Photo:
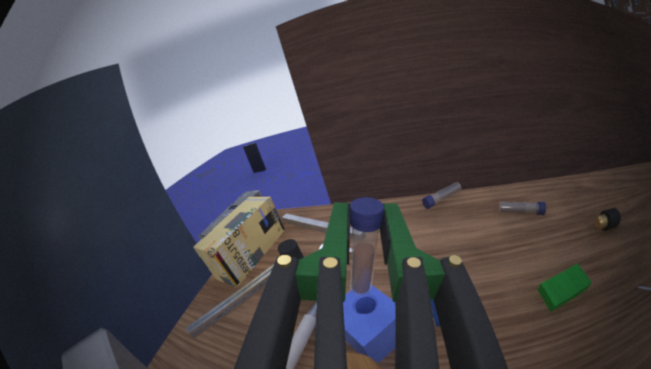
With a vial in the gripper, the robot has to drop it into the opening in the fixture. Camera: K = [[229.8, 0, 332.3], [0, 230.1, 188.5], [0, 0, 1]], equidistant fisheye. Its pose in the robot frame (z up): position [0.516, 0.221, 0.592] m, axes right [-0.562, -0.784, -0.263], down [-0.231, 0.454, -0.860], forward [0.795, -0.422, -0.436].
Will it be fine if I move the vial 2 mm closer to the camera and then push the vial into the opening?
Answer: No. Tilt the vial's tail end 14 degrees left and 3 degrees farther from the camera, pivoting on its tip. Then make that move, and push it straight in.

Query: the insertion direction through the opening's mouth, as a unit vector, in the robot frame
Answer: [0.00, 0.00, -1.00]

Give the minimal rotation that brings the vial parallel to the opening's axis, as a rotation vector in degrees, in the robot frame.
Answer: [-11, 8, 0]

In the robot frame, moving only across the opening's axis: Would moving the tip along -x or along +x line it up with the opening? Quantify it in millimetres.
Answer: -x, 2 mm

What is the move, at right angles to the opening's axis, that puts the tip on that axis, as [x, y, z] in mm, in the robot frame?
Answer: [-2.0, 1.5, 0.0]

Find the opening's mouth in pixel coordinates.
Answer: (365, 304)

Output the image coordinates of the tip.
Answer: (360, 288)

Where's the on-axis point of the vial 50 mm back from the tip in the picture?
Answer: (366, 220)

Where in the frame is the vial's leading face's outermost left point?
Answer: (351, 289)

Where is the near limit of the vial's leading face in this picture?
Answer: (362, 295)

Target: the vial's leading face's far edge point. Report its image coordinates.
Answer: (358, 281)

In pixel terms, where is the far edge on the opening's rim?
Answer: (362, 296)

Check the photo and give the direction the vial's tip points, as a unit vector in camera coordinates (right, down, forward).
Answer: [0.02, 0.89, 0.46]

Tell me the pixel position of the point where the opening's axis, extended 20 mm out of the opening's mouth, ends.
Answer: (359, 285)

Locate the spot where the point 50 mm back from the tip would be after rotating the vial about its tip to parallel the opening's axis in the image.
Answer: (340, 223)

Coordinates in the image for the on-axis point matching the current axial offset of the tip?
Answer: (361, 291)

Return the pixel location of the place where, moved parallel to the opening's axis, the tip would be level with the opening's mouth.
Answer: (364, 300)

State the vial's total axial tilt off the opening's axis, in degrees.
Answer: 14 degrees
